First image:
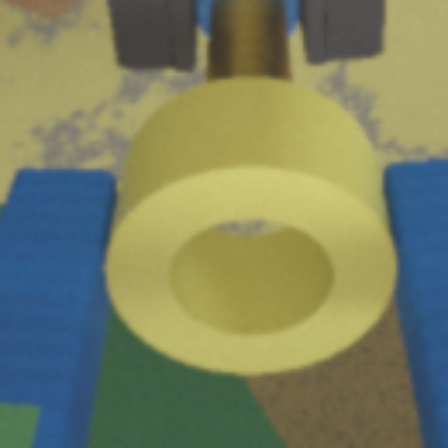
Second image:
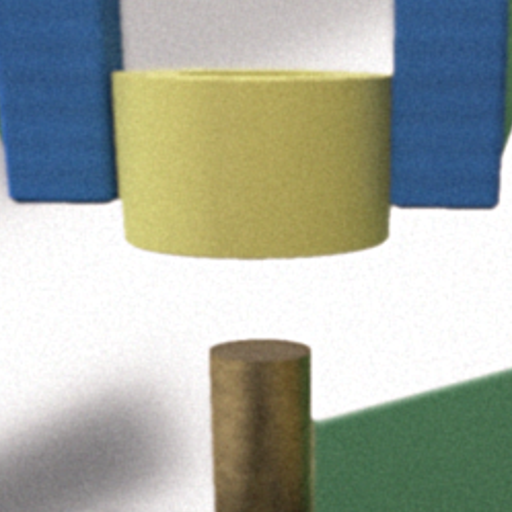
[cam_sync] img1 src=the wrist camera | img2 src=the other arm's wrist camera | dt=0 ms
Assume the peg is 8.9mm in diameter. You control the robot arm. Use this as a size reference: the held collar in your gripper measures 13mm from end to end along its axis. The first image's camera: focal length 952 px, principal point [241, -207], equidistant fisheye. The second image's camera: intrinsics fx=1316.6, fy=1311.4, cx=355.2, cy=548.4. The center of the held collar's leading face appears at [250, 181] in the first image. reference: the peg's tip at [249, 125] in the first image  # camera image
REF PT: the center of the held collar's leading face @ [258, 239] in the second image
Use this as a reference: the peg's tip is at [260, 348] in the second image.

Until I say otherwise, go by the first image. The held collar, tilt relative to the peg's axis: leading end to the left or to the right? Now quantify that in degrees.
0°
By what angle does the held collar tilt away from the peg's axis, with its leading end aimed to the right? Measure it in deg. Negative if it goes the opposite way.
0
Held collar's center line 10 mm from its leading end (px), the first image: [250, 257]
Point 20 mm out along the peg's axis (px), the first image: [251, 265]
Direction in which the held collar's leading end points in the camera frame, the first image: [0.00, -0.23, 0.97]
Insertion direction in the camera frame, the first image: [0.00, -0.23, 0.97]
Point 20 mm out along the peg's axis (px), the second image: [254, 97]
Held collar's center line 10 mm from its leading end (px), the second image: [255, 110]
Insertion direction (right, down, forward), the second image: [0.00, 0.93, 0.37]
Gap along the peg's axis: 9 mm
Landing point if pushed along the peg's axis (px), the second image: [260, 348]
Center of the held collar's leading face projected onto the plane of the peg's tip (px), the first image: [249, 125]
